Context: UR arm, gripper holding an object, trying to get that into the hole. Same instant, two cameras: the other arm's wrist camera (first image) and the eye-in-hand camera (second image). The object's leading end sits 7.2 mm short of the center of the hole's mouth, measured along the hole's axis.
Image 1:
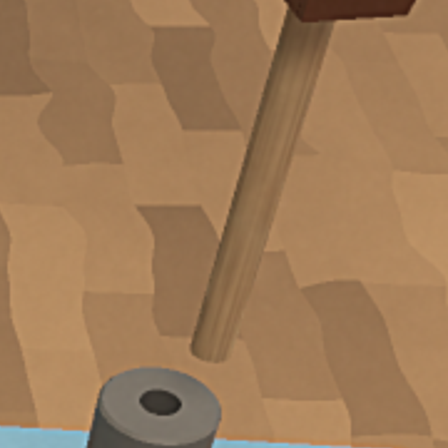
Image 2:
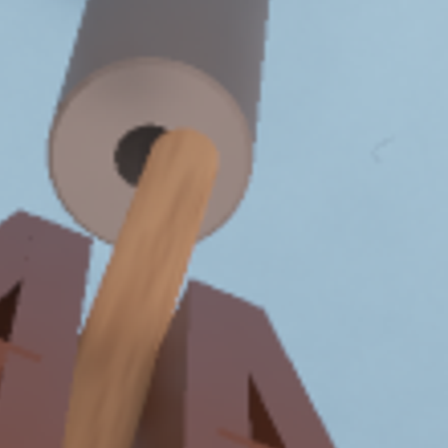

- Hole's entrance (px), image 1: (160, 402)
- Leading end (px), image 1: (210, 351)
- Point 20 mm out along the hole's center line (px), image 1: (207, 232)
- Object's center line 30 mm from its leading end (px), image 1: (300, 50)
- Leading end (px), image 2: (184, 161)
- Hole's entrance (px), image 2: (149, 158)
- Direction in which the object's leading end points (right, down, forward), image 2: [0.04, -0.18, 0.98]
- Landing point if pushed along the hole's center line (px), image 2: (190, 123)
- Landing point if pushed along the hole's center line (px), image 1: (193, 408)
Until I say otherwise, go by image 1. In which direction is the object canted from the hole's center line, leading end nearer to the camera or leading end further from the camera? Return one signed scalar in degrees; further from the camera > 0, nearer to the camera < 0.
-4.1
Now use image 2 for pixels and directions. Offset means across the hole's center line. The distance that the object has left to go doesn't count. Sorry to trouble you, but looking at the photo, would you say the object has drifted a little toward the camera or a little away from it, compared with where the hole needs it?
toward
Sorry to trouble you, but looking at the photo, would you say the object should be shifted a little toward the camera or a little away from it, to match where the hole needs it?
away
